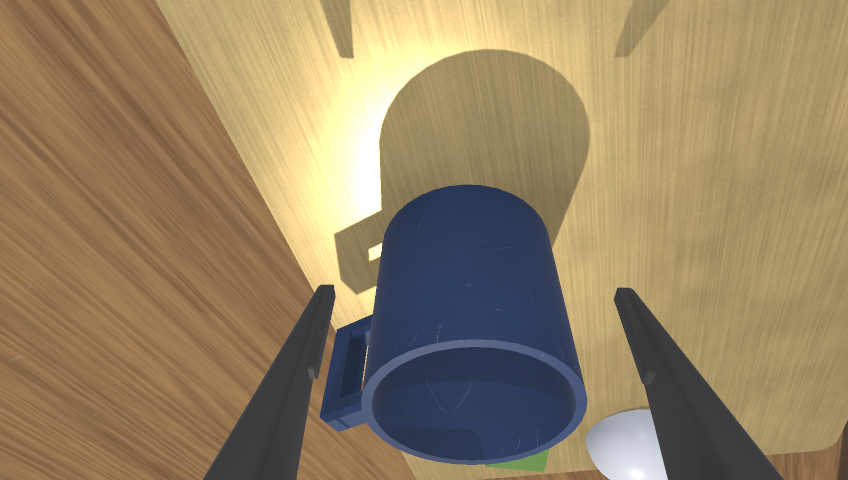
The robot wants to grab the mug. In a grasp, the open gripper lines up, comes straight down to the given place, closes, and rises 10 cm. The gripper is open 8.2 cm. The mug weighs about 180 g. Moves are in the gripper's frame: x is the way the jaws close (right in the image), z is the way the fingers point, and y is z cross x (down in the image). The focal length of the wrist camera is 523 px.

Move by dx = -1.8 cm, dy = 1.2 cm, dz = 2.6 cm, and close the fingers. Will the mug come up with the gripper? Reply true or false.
false

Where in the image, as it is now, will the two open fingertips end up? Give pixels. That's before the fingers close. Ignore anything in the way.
(300, 258) and (536, 260)

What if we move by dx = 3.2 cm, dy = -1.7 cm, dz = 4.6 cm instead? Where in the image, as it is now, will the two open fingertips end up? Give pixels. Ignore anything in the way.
(444, 158) and (688, 158)

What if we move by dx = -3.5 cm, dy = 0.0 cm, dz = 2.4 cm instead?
(242, 236) and (488, 238)

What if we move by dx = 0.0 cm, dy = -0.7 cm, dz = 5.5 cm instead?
(356, 168) and (581, 169)

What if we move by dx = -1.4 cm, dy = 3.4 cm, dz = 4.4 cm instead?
(328, 270) and (532, 271)
